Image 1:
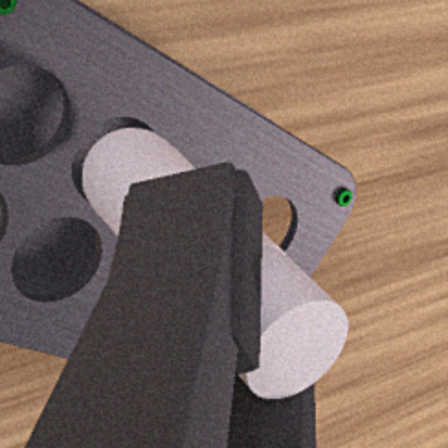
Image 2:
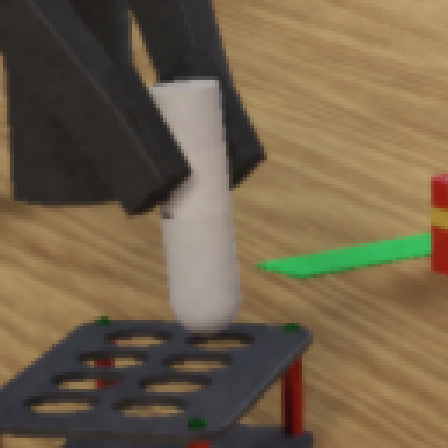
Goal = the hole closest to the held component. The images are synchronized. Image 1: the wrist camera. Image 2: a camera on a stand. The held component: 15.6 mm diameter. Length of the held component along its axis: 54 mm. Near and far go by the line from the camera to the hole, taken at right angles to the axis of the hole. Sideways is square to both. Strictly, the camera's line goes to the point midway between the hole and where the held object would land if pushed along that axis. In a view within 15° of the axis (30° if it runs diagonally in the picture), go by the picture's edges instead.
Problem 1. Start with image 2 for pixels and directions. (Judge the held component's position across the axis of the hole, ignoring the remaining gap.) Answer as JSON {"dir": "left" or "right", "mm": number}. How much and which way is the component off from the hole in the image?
{"dir": "right", "mm": 3}
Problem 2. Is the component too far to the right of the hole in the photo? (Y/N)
Y
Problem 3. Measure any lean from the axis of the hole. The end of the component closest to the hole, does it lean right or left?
It leans right.
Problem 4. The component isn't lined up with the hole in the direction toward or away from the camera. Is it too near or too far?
Too far
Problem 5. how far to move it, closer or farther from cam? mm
closer, 5 mm
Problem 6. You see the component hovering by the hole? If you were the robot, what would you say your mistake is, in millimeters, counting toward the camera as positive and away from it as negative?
-5 mm
